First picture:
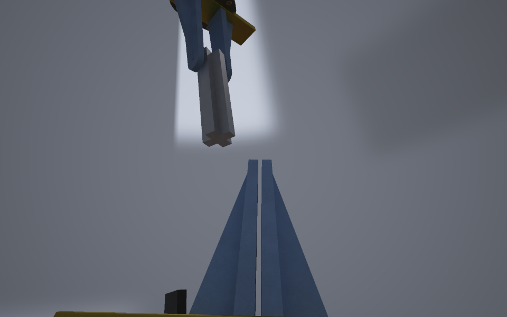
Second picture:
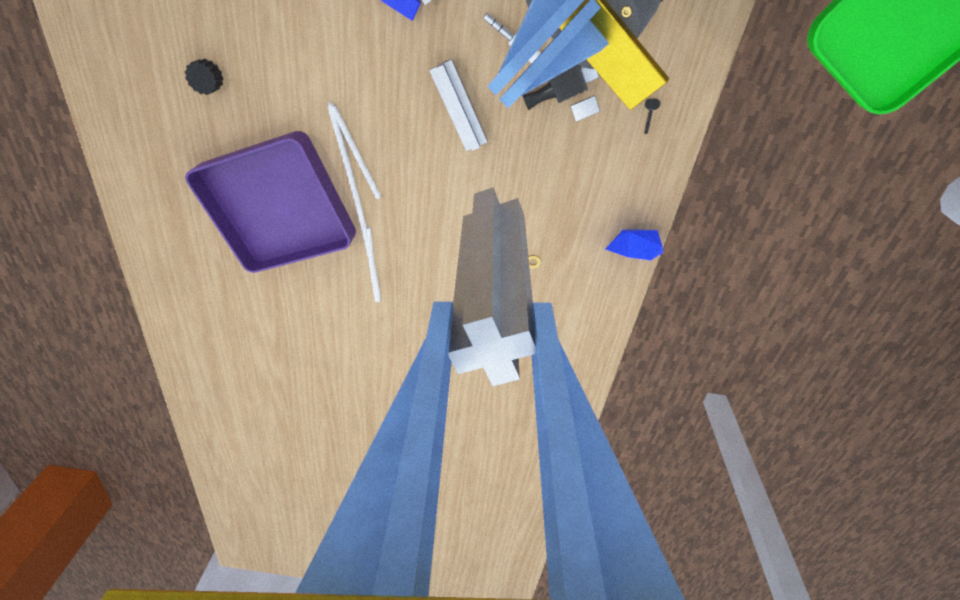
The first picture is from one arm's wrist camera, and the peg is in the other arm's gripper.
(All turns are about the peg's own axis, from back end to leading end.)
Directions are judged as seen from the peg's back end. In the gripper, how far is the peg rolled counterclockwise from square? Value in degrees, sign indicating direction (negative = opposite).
20
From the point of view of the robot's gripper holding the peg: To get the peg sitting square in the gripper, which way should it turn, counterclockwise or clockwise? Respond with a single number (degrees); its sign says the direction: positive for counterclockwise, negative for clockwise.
-20
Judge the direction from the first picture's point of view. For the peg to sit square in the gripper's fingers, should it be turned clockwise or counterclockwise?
counterclockwise
